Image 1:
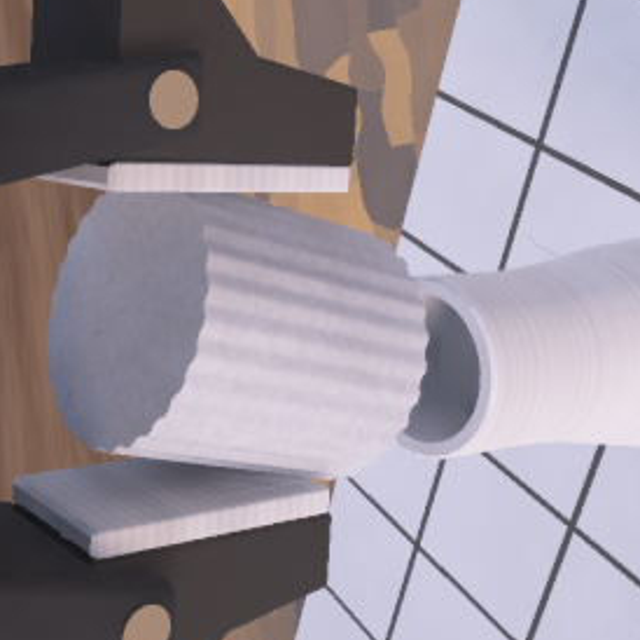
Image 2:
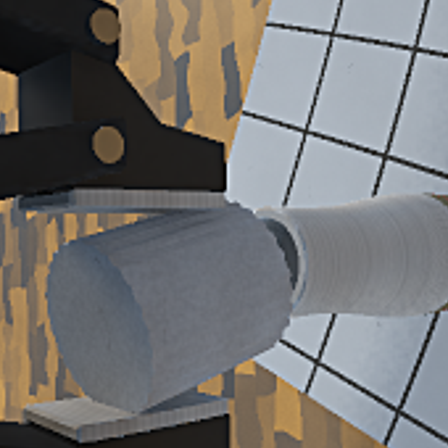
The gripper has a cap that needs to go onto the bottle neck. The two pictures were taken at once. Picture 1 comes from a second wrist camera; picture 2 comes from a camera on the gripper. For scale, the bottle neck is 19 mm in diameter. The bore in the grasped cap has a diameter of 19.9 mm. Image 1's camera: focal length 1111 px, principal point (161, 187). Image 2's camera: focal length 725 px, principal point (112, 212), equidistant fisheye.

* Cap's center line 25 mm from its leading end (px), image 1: (130, 309)
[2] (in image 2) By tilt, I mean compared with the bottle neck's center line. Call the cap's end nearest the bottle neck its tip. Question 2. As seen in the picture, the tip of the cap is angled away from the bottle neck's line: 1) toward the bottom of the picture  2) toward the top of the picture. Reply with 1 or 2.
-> 2
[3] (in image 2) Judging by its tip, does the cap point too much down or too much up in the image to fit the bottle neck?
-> up
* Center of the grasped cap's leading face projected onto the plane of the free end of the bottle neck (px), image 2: (276, 274)
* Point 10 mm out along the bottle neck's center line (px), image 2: (220, 266)
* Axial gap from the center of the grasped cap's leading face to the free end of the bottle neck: 10.1 mm
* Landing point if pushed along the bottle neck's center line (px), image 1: (403, 344)
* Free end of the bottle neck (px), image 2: (264, 264)
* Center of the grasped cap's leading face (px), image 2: (231, 278)
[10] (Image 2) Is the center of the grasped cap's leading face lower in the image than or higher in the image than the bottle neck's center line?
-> Lower
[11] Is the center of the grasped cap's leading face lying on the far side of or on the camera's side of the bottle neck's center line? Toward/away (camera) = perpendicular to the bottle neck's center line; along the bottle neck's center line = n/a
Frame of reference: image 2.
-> Camera's side
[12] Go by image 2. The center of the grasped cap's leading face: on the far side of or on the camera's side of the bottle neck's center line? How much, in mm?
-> Camera's side, 2.7 mm
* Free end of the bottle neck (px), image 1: (421, 366)
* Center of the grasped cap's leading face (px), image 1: (332, 351)
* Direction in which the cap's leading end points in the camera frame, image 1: [0.81, 0.23, 0.55]
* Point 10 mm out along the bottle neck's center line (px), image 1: (350, 375)
